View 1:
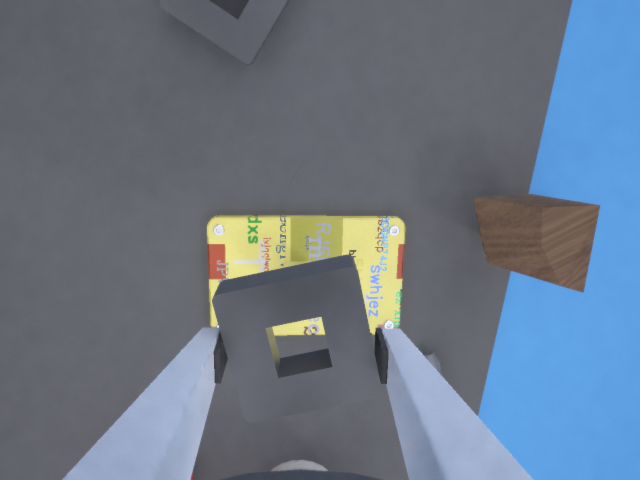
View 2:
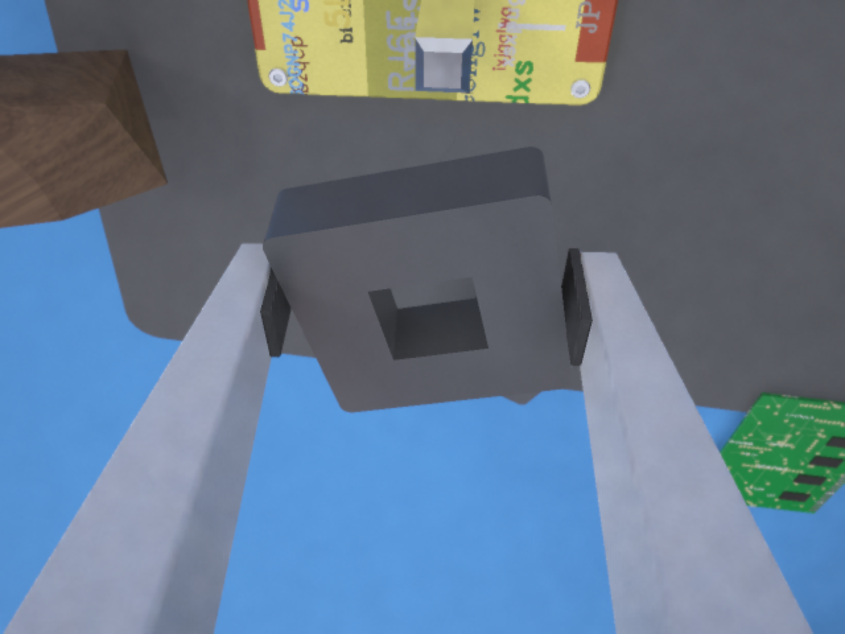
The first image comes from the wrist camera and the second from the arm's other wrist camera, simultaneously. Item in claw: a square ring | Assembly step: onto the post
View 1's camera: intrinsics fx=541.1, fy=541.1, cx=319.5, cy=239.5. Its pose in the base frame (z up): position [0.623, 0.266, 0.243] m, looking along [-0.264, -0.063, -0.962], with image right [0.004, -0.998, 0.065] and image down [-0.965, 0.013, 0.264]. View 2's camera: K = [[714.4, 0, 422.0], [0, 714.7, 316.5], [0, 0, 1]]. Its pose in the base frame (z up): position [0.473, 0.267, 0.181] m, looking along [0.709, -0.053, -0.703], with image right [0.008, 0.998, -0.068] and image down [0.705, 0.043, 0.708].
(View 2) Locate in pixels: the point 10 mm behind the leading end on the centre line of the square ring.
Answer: (430, 311)
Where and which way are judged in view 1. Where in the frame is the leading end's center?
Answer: (299, 329)
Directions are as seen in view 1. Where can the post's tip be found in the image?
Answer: (298, 300)
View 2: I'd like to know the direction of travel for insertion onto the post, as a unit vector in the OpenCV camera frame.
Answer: [0.07, -0.71, 0.70]
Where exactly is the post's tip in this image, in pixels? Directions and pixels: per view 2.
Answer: (442, 70)
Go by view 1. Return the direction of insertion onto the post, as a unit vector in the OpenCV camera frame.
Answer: [-0.06, -0.26, 0.96]
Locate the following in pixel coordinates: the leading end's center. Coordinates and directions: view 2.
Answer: (432, 269)
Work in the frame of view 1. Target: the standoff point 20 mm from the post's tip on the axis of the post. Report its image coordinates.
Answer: (299, 320)
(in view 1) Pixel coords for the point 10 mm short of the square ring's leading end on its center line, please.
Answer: (299, 344)
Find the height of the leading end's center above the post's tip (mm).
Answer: 50.5 mm
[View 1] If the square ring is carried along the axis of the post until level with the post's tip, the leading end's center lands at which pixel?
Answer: (296, 275)
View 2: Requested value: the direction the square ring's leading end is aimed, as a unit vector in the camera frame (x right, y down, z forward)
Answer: [0.03, -0.71, 0.70]
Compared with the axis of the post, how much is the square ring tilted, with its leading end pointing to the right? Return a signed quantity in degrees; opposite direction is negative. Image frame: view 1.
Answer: 2
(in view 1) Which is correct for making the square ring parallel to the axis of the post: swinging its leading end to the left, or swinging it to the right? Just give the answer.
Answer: Left
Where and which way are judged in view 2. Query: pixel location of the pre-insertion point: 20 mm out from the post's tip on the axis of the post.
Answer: (437, 119)
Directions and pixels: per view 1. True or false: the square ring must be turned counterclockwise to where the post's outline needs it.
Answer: False
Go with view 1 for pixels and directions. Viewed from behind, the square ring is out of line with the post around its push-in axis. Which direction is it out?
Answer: Counterclockwise
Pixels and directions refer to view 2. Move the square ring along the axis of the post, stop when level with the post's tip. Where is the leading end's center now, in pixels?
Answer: (445, 116)
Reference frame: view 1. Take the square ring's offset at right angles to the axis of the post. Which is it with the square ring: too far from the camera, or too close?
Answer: Too close to the camera, 10.6 mm.
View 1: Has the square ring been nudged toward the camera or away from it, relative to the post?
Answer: Toward it
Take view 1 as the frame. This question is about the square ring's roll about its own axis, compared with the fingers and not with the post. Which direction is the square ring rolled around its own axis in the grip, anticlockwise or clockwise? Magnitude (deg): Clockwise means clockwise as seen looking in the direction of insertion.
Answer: Anticlockwise, 13°
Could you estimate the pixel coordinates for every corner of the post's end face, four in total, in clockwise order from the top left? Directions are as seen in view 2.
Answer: (423, 51), (462, 52), (460, 88), (423, 87)
